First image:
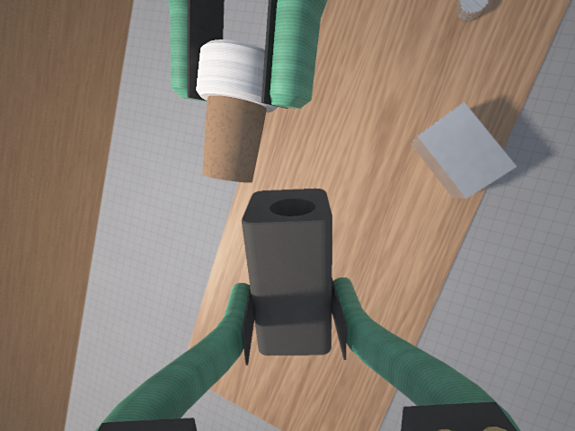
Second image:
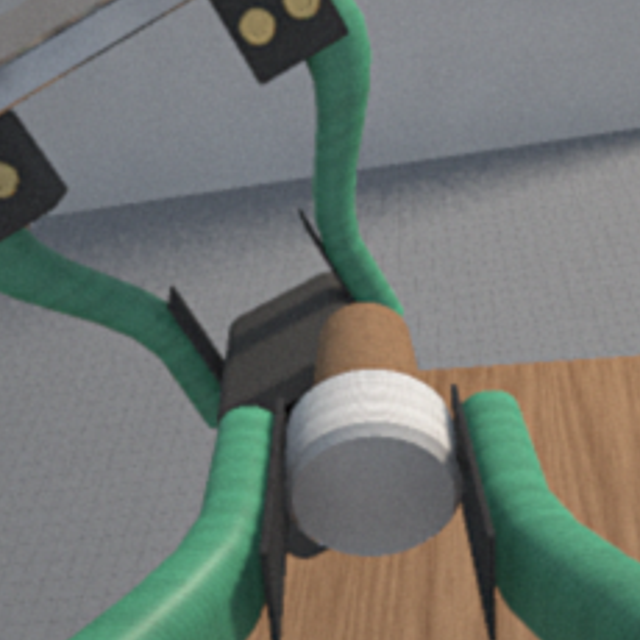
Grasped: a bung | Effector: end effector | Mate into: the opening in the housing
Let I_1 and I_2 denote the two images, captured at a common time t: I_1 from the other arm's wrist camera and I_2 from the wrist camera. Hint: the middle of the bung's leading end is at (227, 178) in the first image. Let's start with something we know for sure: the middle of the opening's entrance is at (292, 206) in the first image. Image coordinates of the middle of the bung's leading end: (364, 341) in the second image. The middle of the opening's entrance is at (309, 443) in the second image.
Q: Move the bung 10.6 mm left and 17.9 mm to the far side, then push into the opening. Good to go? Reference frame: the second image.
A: Not yet. Swing the bung's tail end 8 degrees right and 17 degrees to the near side, pivoting on its tip. Then make that move, and push it straight in.
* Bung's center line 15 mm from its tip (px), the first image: (236, 115)
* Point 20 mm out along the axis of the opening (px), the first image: (289, 140)
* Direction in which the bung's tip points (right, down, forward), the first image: [-0.16, 0.97, 0.17]
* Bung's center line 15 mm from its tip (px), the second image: (369, 416)
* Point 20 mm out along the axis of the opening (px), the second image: (317, 505)
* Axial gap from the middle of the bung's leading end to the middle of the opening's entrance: 14.0 mm
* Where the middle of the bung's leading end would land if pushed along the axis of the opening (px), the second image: (354, 313)
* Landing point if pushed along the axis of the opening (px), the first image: (235, 229)

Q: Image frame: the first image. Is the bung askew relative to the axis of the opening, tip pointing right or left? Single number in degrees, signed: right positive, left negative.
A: -14

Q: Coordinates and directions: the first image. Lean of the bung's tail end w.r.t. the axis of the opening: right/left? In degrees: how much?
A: 14 degrees right

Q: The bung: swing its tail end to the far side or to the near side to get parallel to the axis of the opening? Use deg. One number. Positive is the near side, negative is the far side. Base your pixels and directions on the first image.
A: 13
